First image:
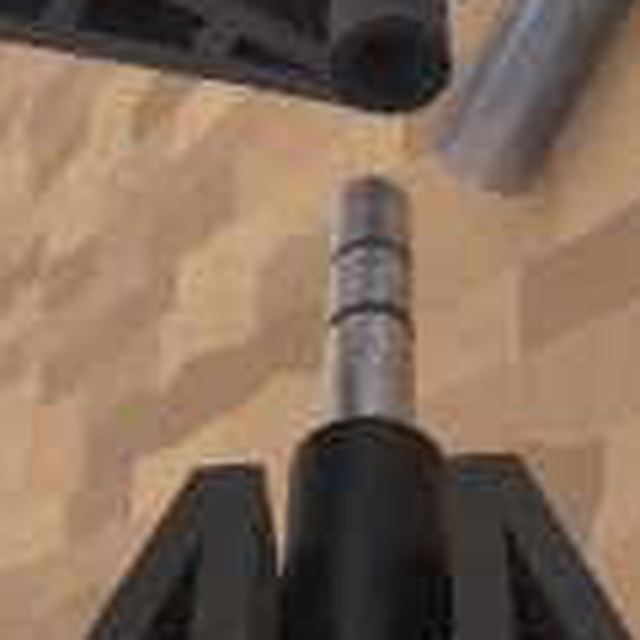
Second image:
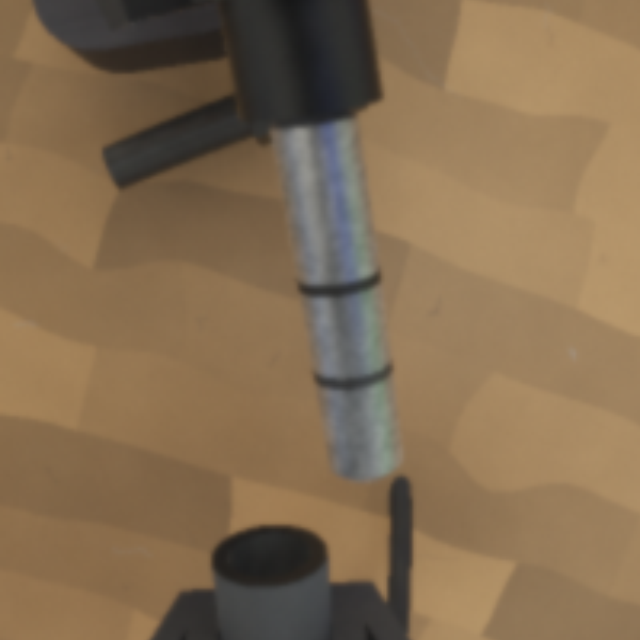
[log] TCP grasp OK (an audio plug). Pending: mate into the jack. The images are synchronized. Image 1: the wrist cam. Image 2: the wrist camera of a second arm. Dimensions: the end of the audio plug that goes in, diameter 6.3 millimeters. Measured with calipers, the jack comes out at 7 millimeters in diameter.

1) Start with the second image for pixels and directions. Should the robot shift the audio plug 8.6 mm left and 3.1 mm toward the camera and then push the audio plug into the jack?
Not yet. Tilt the audio plug's back end 6° right and 4° away from the camera, pivoting on its leading end. Then make that move, and slide it straight in.
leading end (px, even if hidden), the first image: [372, 201]
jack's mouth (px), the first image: [390, 67]
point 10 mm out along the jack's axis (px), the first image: [392, 148]
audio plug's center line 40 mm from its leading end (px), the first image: [366, 593]
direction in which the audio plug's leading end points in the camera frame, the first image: [0.01, -0.65, 0.76]
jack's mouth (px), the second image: [269, 554]
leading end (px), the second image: [367, 468]
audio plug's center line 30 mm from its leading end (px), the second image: [311, 107]
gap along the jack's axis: 6.0 mm
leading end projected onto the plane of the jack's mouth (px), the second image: [368, 530]
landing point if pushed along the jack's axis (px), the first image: [372, 153]
